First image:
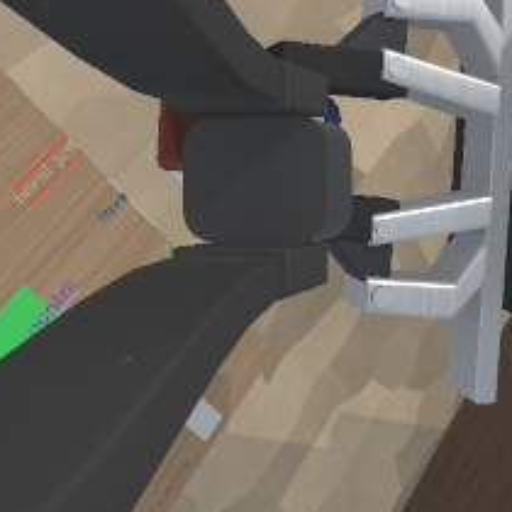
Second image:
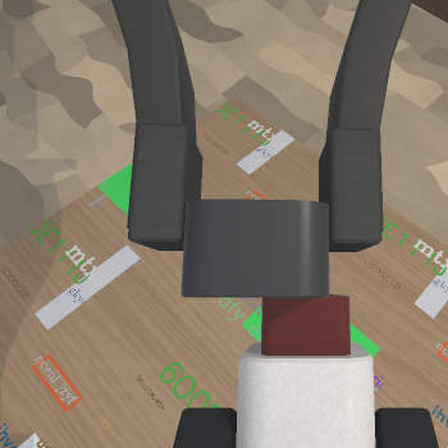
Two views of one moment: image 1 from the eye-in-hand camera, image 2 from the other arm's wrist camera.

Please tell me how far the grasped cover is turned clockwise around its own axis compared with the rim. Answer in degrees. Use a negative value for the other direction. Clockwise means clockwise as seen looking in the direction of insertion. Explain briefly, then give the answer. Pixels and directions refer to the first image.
Across its leading end, its midline runs from (285, 122) to (285, 237)
Matched to the rim, that would run from (288, 122) to (281, 236)
So it's rolled about 4° counterclockwise
So: -4

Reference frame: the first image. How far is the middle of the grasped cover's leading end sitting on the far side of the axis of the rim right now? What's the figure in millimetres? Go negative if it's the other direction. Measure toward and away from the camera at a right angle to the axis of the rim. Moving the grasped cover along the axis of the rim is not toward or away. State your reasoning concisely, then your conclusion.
The first image: leading end at (285, 180), rim at (206, 133)
The second image: leading end at (256, 296), rim at (305, 295)
Let g be the gap along the axis, d the offset away from the first image's camera, and s the offset downward in the first image
s ≈ 8.0 mm
In the first image it looks -14.8 mm out along the axis: 0.49 g + 0.87 d - 0.05 s = -14.8
In the second image it looks -0.1 mm out along the axis: 1.0 g + 0.02 d = -0.1
Solving: g = 0.2 mm, d = -16.7 mm
So: -16.7

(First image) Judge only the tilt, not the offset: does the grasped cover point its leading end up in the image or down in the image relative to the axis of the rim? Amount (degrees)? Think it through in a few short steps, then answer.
Leading end at (285, 180)
10 mm back along its center line: (261, 180)
If it were straight, that would be at (261, 180)
The difference has a component of 0.2 px up in the image
At about 5.77 px/mm, that's 0.2 / 5.77 = 0.0 mm
Its rear end leans asin(0.0 / 10) = 0° that way
So: 0 deg

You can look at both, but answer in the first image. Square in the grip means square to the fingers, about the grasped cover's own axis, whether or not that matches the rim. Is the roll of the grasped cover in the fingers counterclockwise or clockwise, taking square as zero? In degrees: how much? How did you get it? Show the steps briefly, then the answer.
Across its leading end, its midline runs from (285, 122) to (285, 237)
Square in the fingers, that would run from (285, 122) to (285, 237)
So it's rolled about 0°
So: 0 deg

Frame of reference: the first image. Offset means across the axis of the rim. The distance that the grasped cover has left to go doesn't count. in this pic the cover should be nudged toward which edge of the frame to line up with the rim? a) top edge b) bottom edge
a

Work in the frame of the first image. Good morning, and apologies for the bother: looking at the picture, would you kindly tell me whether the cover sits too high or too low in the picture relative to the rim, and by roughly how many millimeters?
Too low, by 8.0 mm
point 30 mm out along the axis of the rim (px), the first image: (109, 122)
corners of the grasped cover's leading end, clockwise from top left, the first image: (220, 124), (352, 121), (352, 238), (220, 236)
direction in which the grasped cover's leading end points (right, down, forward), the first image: [0.24, 0.00, 0.97]
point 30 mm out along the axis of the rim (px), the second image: (305, 143)
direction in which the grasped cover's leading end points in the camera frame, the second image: [0.00, 0.97, -0.24]
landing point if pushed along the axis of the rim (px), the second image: (256, 297)
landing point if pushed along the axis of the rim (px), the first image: (285, 180)

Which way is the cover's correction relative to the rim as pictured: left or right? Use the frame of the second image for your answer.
Right

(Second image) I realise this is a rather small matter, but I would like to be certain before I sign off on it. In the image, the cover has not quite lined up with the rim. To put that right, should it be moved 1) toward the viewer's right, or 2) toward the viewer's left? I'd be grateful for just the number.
1
